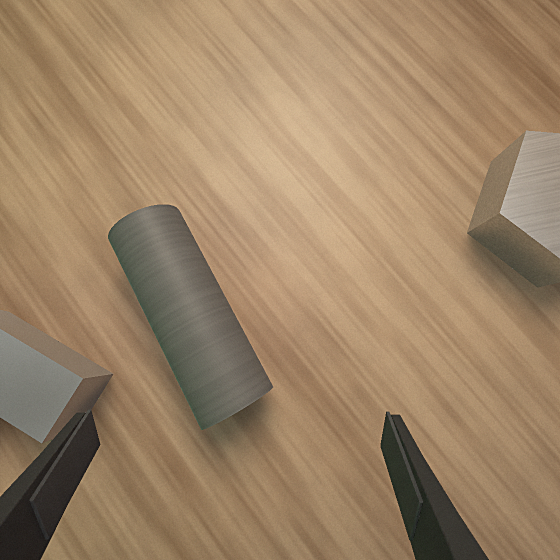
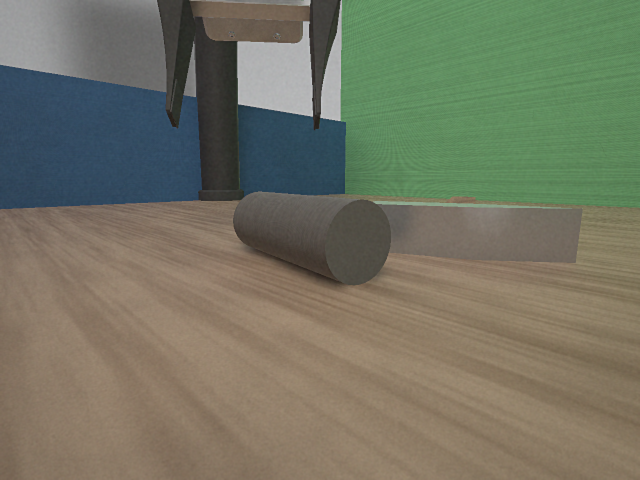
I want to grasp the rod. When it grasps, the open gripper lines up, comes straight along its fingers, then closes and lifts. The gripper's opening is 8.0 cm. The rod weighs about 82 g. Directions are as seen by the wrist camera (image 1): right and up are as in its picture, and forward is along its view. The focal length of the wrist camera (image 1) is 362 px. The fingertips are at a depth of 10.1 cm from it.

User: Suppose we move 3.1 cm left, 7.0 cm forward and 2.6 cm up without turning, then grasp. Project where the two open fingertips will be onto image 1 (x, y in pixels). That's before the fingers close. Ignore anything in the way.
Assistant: (106, 311) and (275, 313)

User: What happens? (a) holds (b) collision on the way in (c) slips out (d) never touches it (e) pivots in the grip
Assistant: a
